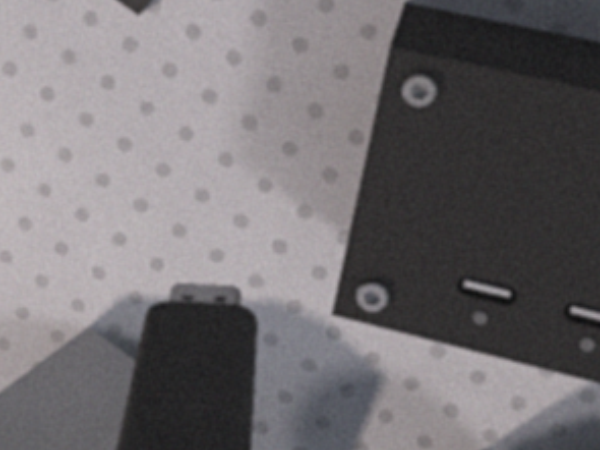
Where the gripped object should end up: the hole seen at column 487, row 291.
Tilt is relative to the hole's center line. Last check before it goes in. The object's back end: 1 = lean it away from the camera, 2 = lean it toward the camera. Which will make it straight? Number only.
2
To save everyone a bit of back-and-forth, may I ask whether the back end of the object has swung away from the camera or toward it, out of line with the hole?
Away
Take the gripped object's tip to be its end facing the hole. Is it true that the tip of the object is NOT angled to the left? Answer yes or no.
no
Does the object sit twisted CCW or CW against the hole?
It sits twisted 8.0° CCW.
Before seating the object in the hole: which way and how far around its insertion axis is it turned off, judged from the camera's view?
counterclockwise 8.0°
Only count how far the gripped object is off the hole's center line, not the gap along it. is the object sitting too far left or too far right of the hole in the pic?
too far left
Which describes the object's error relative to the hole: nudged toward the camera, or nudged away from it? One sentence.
It's nudged toward the camera.
